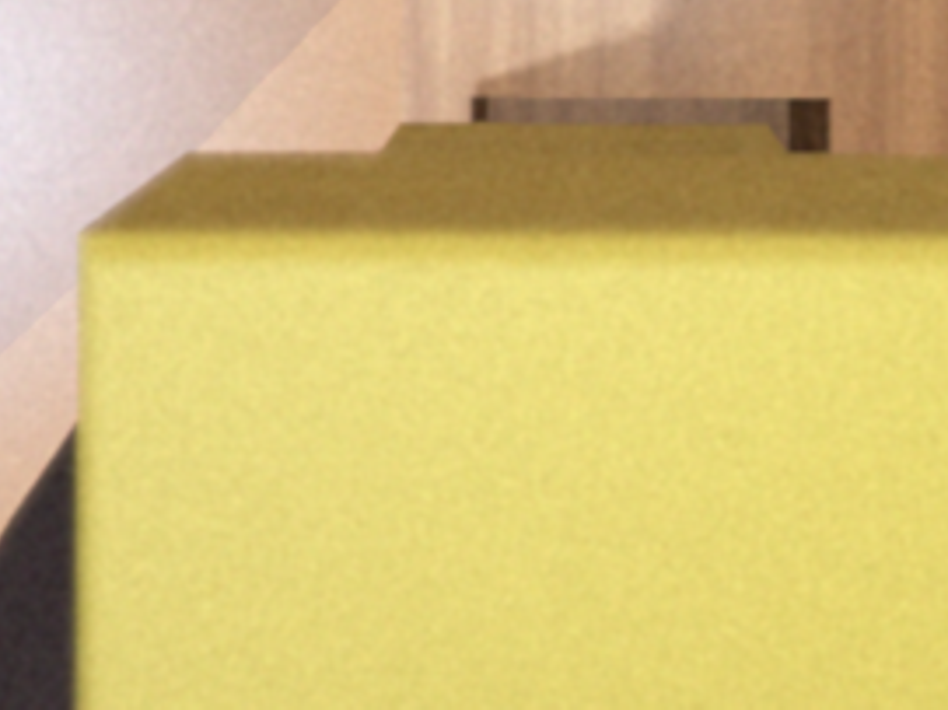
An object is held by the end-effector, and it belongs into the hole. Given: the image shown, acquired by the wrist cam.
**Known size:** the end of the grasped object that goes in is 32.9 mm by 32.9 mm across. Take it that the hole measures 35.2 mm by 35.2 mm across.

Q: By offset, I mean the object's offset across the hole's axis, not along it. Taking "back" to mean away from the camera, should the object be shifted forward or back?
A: back
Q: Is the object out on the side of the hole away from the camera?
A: No
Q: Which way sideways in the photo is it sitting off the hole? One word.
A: left
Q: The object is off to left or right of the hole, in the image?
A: Left
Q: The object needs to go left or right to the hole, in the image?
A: Right
